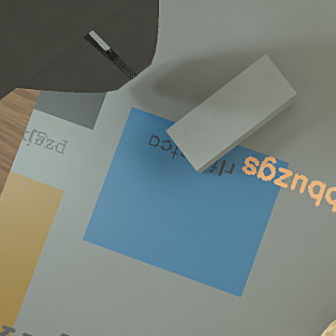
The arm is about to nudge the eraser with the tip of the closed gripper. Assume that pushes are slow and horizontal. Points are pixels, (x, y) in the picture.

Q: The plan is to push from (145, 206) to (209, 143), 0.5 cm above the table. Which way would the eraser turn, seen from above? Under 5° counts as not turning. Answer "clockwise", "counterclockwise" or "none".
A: none
